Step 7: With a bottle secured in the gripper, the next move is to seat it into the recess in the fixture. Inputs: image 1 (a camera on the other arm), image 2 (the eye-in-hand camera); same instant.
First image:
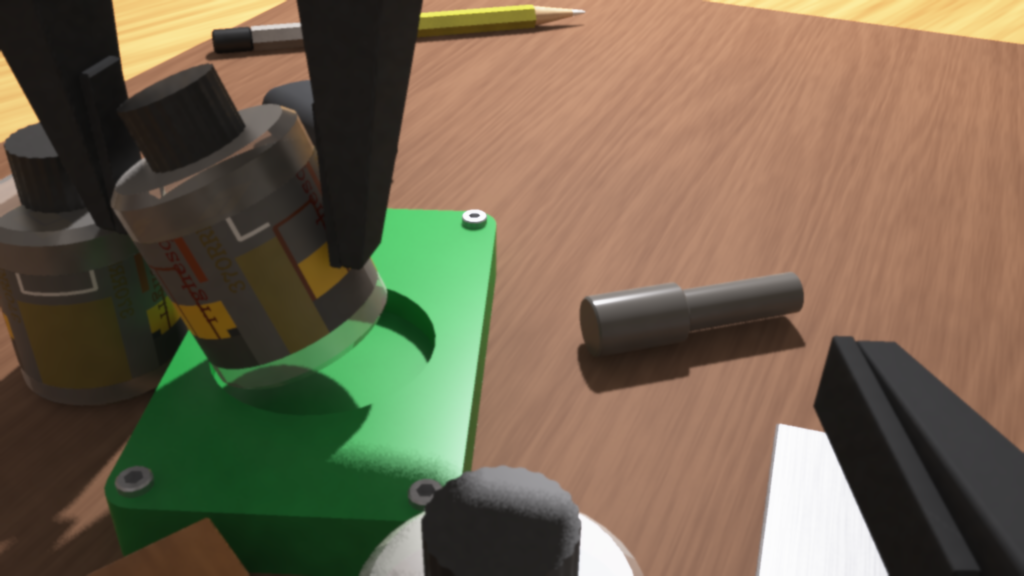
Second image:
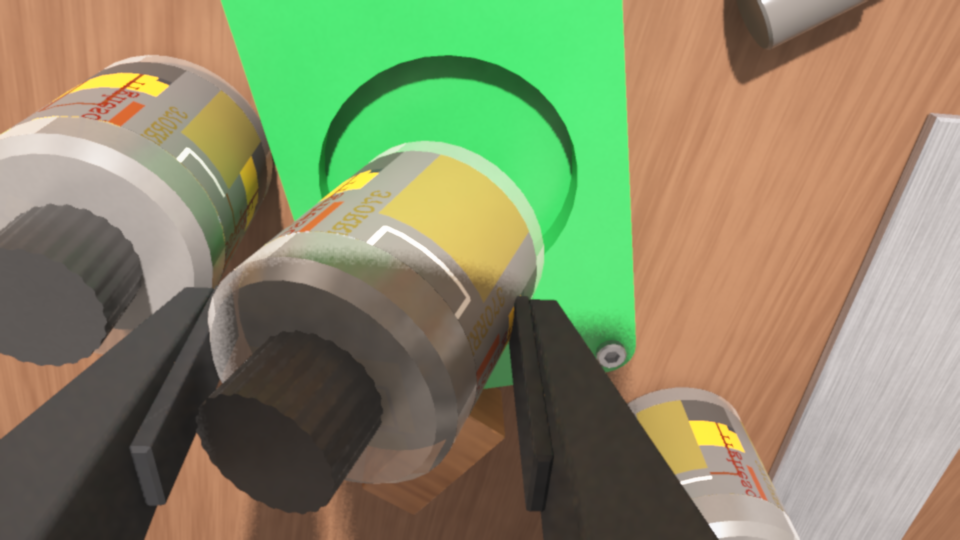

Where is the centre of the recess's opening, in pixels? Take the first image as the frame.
(323, 342)
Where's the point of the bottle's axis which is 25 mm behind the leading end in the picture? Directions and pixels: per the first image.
(246, 231)
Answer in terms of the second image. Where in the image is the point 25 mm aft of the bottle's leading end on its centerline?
(383, 312)
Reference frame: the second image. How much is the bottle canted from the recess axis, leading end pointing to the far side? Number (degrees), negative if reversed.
-1
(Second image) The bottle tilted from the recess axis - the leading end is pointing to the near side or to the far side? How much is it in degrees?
1 degree to the near side
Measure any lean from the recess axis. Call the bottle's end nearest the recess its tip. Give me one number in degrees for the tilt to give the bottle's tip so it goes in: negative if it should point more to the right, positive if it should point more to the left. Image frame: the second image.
+22°
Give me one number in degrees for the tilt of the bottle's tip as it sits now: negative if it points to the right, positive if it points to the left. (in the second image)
-22°
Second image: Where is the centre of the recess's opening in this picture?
(449, 185)
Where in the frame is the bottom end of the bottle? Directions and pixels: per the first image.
(306, 336)
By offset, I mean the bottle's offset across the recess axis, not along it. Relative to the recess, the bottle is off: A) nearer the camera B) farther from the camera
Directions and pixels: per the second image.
B
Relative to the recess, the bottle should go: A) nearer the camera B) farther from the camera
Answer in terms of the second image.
A
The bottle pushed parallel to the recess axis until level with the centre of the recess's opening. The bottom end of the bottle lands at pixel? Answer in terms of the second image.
(447, 219)
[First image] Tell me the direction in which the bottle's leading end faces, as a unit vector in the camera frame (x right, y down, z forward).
[0.36, 0.82, 0.45]
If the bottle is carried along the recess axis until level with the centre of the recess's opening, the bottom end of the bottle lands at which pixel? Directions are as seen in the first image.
(310, 361)
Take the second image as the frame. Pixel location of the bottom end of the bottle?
(447, 235)
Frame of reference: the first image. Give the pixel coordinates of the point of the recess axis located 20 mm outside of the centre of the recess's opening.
(314, 260)
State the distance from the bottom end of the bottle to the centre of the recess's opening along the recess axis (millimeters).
6
